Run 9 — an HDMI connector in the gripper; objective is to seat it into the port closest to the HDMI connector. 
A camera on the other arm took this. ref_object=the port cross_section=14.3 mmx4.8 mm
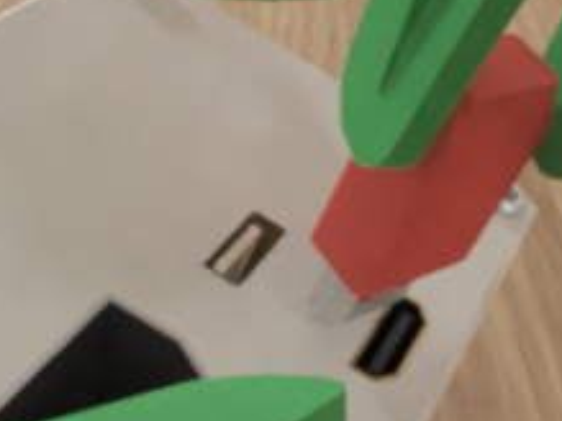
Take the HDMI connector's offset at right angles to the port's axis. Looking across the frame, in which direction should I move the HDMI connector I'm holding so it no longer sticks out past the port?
To the right.
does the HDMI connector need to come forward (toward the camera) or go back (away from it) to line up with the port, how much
forward, 0.8 mm
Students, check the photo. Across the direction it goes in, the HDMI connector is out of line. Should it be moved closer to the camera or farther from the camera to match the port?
Closer
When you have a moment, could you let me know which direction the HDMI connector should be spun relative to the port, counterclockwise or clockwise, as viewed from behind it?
Counterclockwise
